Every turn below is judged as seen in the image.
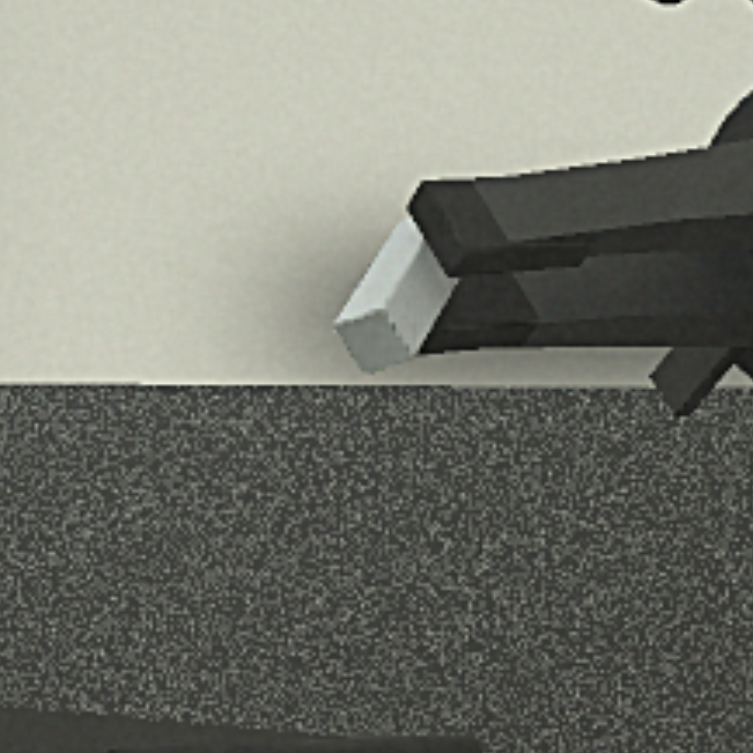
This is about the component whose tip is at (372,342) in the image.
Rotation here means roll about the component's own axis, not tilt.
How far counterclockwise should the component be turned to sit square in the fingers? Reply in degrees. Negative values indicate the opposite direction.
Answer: 32
